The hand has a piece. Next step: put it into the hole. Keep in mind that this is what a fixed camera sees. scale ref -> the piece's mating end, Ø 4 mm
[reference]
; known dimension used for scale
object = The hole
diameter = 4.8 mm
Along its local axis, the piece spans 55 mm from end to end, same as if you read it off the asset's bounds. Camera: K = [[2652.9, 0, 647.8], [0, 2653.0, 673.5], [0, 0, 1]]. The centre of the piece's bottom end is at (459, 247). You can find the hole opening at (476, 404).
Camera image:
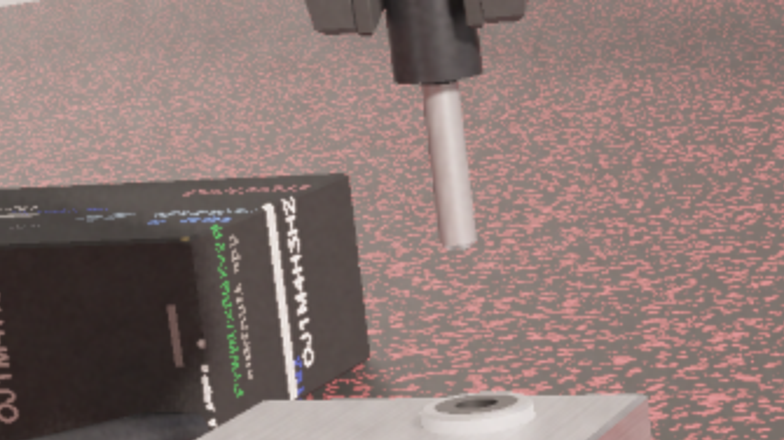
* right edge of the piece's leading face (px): (471, 246)
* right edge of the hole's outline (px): (498, 401)
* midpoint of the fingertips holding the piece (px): (429, 10)
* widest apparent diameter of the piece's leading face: 26 px
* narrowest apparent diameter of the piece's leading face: 4 px
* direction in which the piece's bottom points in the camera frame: [0.10, 0.94, 0.32]
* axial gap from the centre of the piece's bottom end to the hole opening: 17.3 mm
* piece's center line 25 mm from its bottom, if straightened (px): (433, 8)
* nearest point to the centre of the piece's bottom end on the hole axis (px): (459, 246)
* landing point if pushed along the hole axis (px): (475, 405)

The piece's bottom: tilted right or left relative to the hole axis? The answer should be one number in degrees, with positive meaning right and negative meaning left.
0.8
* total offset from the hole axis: 0.6 mm
